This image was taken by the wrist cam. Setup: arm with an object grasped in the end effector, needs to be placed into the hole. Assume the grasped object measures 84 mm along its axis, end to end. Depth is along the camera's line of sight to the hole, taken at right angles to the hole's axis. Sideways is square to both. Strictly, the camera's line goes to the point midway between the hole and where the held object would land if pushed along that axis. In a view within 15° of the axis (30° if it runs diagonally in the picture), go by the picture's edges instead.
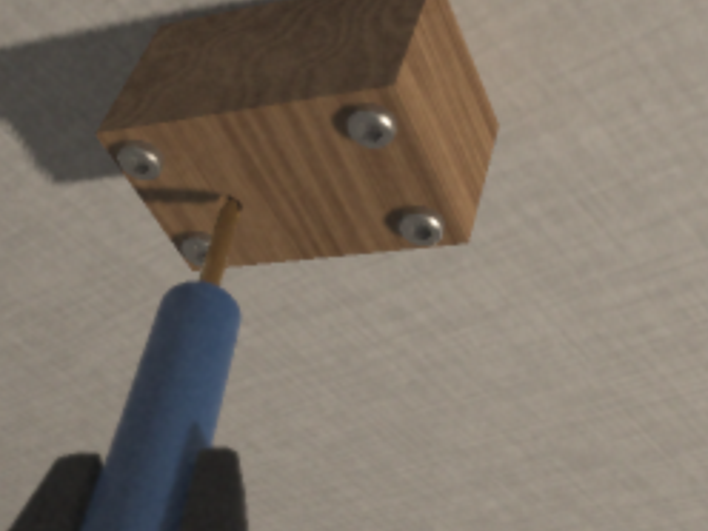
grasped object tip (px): [233, 198]
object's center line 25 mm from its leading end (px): [207, 288]
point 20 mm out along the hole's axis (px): [185, 301]
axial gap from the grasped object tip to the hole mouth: 0.02 cm
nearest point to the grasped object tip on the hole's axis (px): [229, 205]
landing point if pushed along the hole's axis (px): [234, 197]
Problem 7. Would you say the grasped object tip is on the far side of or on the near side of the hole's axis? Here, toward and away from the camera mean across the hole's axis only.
near side
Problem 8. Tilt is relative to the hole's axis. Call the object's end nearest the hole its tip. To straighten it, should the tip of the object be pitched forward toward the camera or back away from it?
The tip should be pitched forward toward the camera.
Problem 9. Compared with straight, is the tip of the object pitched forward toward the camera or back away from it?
The tip is pitched back away from the camera.
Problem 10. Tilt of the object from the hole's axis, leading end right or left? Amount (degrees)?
4 deg left
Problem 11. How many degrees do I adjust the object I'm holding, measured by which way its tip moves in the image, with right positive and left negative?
4°
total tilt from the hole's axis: 20 deg
